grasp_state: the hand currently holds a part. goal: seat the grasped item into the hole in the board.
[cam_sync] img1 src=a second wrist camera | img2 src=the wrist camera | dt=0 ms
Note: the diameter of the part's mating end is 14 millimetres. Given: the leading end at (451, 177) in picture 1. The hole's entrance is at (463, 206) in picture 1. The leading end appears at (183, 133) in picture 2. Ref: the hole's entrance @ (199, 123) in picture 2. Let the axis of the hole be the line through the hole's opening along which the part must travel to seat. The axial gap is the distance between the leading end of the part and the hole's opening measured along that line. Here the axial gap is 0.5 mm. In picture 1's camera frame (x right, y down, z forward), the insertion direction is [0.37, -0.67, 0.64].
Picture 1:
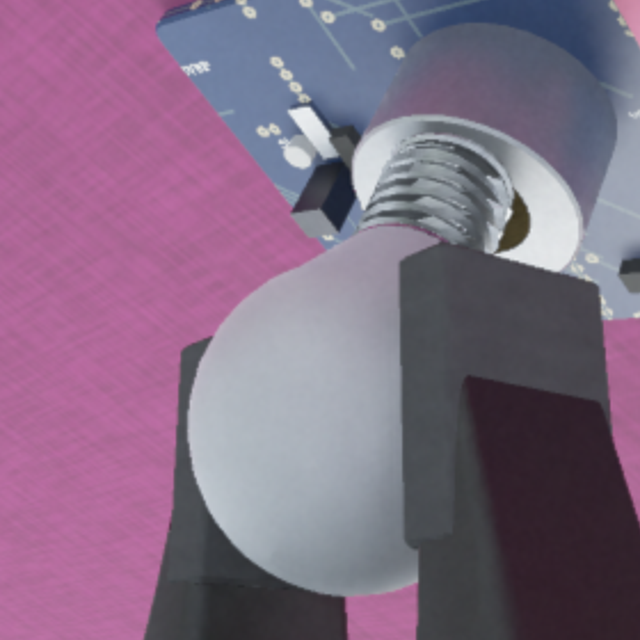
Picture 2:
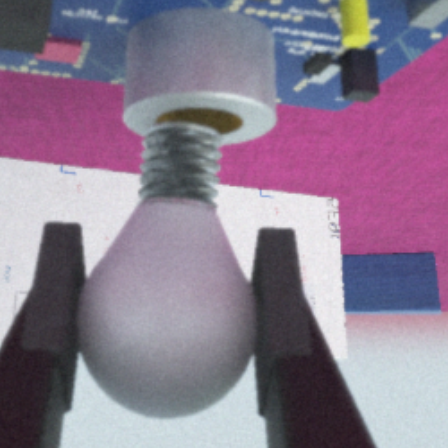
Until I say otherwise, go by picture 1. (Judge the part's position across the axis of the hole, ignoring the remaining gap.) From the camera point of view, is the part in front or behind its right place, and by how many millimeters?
In front, 4.3 mm

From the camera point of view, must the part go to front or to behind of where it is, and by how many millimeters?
To behind, 4.3 mm

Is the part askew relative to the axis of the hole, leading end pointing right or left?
left

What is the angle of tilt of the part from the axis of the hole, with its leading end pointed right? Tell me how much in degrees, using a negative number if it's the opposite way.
-2

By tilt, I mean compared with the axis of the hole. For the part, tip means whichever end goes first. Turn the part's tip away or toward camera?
toward

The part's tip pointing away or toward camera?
away
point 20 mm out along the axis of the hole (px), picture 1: (397, 356)
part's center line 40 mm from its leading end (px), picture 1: (316, 509)
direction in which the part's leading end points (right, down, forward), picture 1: [0.34, -0.64, 0.69]
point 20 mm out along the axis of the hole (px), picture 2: (198, 242)
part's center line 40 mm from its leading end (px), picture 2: (161, 381)
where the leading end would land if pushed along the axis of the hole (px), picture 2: (183, 130)
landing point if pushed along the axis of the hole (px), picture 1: (453, 174)
